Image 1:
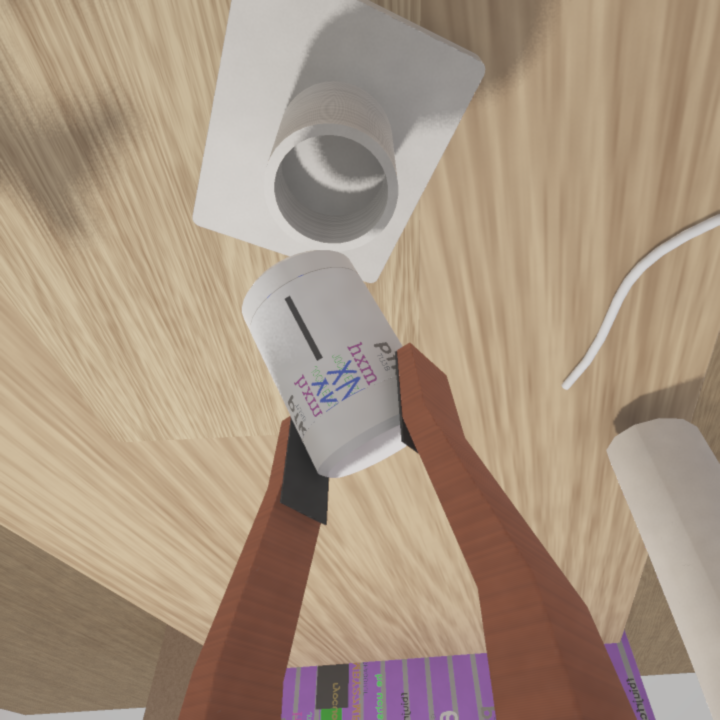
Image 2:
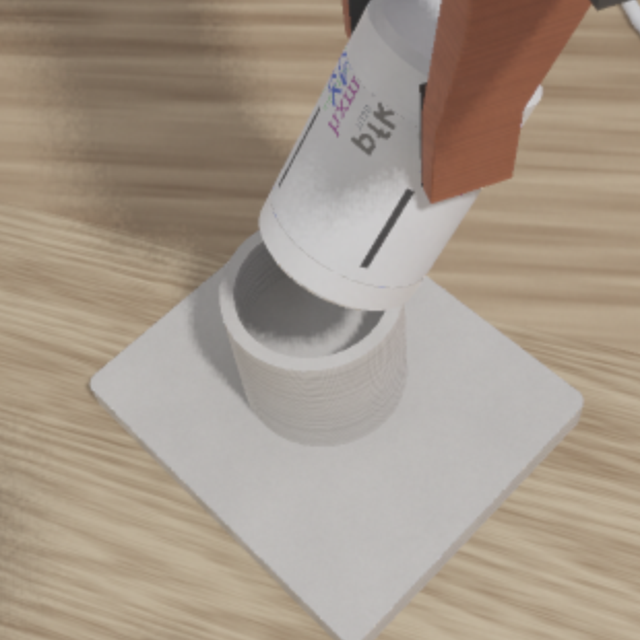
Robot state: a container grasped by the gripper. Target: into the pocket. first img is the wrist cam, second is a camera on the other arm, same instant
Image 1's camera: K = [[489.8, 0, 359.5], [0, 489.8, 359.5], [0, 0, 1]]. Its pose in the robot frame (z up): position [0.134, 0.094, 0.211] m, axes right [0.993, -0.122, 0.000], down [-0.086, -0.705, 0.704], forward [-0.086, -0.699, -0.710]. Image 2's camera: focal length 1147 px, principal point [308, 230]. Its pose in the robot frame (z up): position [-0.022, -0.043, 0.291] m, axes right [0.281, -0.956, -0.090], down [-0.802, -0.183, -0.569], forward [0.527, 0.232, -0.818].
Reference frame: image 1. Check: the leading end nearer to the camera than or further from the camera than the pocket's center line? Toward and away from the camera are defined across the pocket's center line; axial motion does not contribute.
Further
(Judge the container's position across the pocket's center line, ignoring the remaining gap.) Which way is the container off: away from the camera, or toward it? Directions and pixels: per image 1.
away
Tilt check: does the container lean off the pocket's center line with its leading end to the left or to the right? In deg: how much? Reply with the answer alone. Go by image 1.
31° left
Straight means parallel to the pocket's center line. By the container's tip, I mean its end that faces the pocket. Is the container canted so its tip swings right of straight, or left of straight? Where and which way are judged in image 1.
Left
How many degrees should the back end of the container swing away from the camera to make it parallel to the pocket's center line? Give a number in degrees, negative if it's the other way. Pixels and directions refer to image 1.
-16
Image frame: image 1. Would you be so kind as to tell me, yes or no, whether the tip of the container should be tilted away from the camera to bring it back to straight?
Yes
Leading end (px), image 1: [296, 287]
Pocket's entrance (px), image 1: [331, 193]
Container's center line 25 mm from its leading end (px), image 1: [332, 354]
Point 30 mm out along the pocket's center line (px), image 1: [327, 240]
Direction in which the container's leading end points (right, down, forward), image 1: [-0.46, -0.81, 0.36]
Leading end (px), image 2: [335, 255]
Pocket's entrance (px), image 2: [311, 288]
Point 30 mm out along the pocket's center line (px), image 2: [299, 218]
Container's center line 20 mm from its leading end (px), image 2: [376, 184]
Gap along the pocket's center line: 35.5 mm
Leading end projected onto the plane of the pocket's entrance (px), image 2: [345, 337]
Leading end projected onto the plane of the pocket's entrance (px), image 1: [305, 228]
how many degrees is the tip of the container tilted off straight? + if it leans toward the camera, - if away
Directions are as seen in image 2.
+16°
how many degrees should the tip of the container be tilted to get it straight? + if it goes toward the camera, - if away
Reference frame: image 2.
-16°
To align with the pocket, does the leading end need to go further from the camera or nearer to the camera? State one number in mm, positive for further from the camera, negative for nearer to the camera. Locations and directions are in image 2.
14.9
